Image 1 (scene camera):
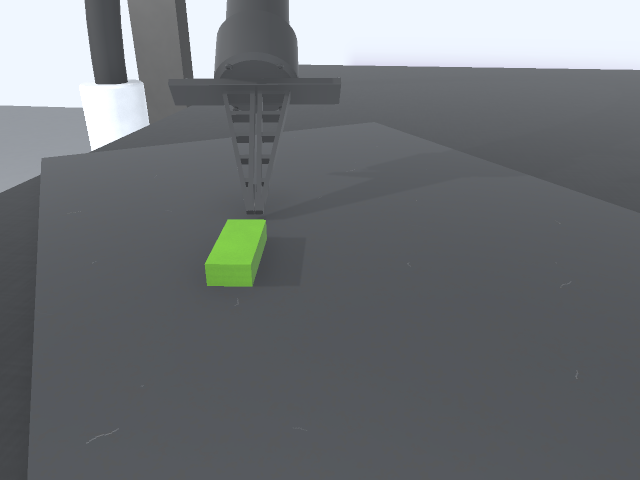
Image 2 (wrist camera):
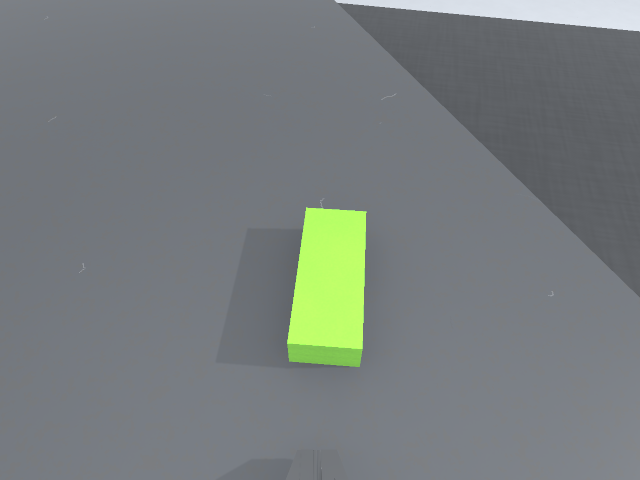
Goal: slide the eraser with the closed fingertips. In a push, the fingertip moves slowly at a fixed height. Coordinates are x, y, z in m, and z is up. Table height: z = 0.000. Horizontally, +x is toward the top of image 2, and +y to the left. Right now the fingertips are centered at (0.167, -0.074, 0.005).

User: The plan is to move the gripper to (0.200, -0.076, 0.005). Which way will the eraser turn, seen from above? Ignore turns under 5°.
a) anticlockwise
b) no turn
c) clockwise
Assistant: b
